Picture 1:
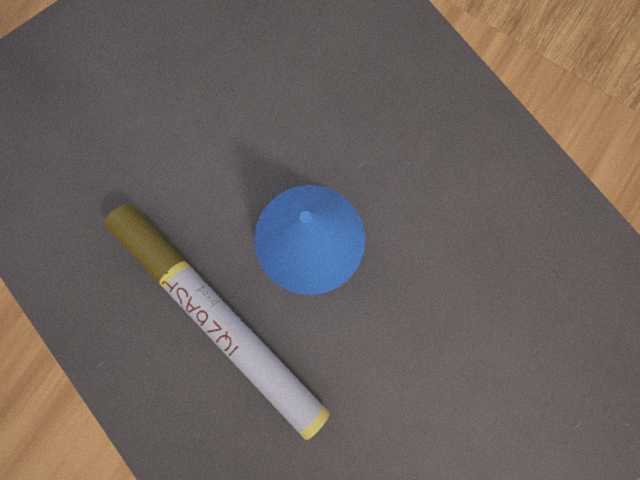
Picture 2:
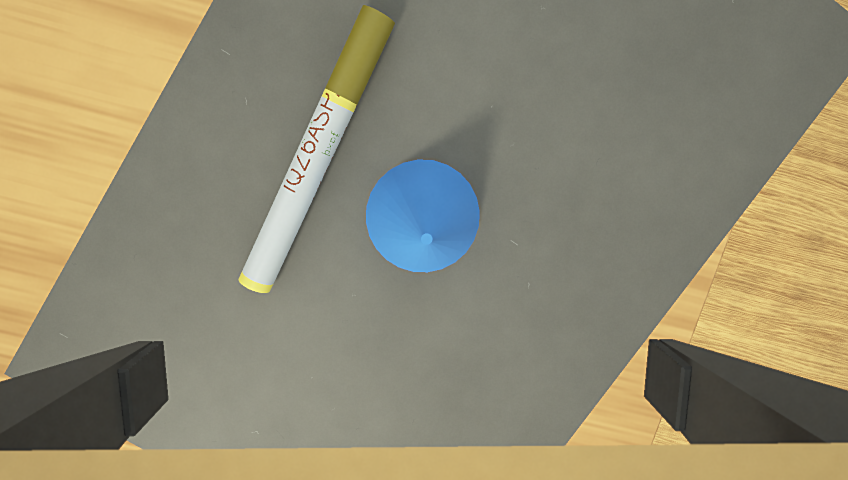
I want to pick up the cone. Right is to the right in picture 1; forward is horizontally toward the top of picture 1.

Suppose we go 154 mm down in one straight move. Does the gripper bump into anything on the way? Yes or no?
Yes
